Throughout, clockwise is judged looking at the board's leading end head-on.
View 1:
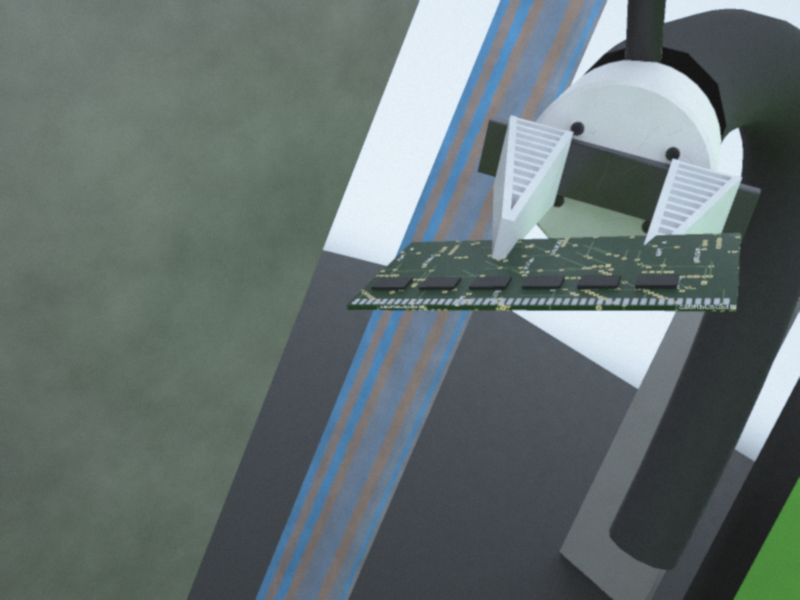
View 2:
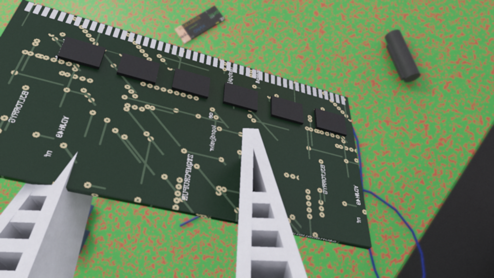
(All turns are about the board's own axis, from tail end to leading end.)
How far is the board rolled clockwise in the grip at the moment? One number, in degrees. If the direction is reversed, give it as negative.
-20

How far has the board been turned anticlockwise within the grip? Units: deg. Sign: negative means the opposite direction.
20

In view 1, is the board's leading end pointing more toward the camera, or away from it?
Toward
